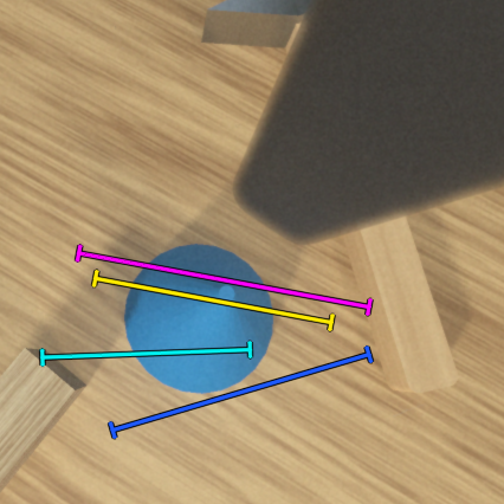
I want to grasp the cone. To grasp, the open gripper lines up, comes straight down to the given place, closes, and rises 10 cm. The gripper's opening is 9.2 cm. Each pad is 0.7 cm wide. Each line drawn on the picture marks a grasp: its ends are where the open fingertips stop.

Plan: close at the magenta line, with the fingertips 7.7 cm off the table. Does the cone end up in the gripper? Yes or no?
No
